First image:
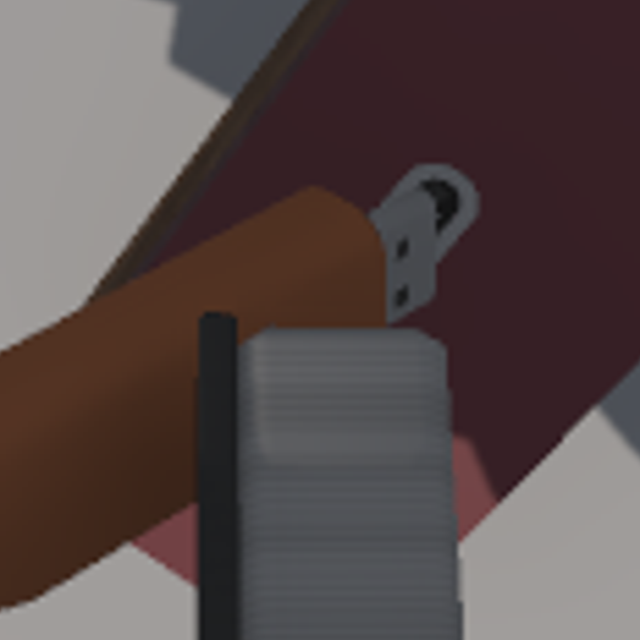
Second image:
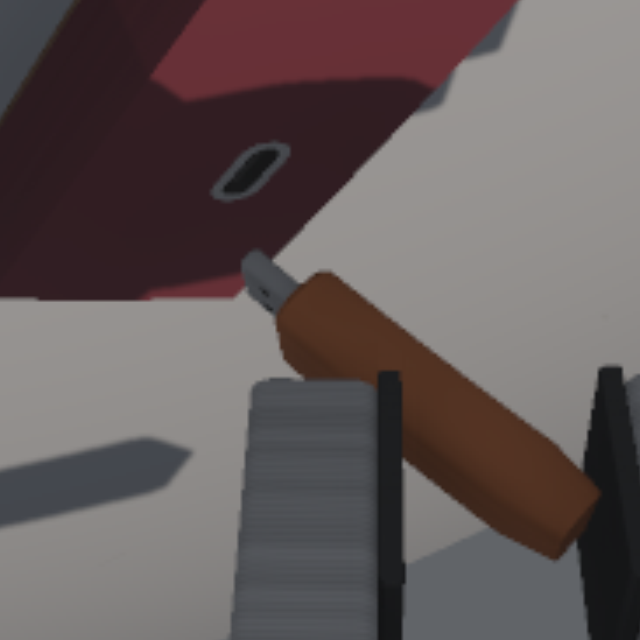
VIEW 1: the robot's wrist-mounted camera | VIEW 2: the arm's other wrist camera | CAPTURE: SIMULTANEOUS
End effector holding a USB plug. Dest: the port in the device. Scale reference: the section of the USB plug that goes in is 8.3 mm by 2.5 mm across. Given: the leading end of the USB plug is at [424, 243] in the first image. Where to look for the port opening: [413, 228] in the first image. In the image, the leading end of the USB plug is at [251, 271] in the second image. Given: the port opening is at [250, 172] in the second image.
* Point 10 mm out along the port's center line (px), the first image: [377, 306]
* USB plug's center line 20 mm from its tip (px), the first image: [182, 382]
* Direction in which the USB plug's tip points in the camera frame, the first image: [0.73, -0.40, 0.55]
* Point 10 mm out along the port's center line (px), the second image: [277, 261]
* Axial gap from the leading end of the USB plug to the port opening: 8.5 mm
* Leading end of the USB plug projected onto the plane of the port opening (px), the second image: [229, 196]
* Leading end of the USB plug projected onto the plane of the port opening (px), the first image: [453, 178]
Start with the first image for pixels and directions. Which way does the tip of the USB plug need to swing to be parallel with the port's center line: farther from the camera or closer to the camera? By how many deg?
14 degrees farther
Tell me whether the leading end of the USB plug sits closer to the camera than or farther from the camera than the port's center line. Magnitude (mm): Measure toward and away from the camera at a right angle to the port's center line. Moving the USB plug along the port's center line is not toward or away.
4.8 mm closer
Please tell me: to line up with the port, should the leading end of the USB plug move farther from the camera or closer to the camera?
Farther
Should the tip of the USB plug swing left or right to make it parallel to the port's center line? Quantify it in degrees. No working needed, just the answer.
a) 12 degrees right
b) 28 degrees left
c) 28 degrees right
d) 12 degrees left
b
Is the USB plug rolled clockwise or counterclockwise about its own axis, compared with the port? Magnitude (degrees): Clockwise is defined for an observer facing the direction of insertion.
31 degrees counterclockwise
